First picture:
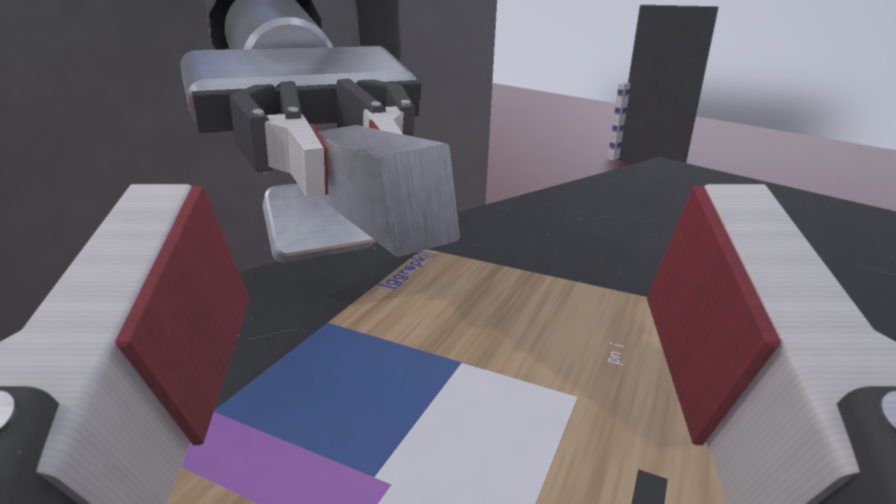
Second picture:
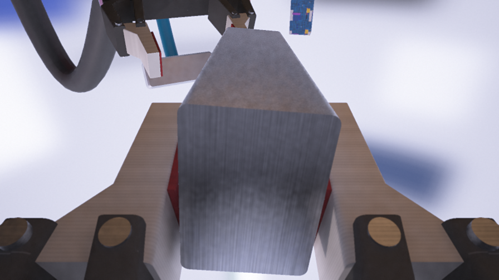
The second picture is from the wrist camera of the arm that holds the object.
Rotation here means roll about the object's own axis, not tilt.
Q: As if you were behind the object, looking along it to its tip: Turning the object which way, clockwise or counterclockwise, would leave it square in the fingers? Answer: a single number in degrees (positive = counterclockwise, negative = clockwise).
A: 5
